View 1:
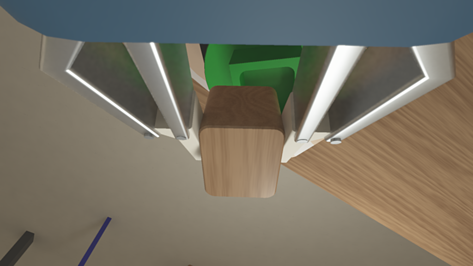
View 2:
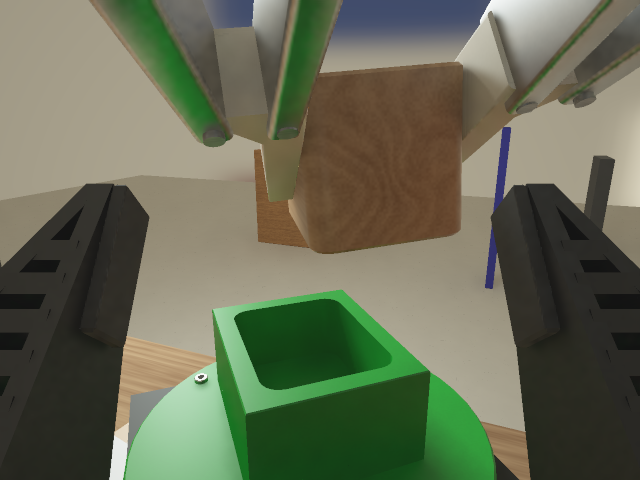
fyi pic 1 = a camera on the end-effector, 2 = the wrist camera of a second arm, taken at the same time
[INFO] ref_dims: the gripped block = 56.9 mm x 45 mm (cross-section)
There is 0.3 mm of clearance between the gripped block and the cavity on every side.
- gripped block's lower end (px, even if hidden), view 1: [242, 121]
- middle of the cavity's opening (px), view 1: [268, 99]
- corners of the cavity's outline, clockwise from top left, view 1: [238, 71], [294, 65], [295, 124], [247, 127]
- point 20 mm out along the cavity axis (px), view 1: [268, 112]
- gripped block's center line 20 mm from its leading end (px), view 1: [241, 138]
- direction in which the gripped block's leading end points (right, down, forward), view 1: [0.03, -0.61, 0.79]
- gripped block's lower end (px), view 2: [364, 220]
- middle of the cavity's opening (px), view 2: [306, 335]
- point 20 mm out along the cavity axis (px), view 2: [305, 285]
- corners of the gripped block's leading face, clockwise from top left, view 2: [290, 210], [396, 196], [465, 233], [316, 256]
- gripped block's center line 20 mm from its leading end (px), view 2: [360, 160]
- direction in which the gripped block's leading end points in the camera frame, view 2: [0.09, 0.95, 0.31]
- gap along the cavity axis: 44.4 mm
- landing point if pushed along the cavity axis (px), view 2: [361, 339]
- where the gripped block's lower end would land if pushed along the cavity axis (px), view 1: [247, 91]

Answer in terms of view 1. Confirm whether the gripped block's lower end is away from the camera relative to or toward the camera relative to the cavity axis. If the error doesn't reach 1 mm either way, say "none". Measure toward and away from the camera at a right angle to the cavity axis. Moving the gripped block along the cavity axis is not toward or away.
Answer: toward

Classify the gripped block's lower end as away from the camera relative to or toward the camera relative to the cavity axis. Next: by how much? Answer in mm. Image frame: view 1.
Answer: 6.1 mm toward

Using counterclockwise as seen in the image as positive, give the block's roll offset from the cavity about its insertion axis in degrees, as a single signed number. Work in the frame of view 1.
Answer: -9

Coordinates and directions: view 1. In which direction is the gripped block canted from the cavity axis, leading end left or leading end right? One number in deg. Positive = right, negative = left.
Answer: -5

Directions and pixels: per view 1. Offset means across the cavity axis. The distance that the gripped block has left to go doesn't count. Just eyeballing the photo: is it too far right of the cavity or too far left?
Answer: It's too far left.
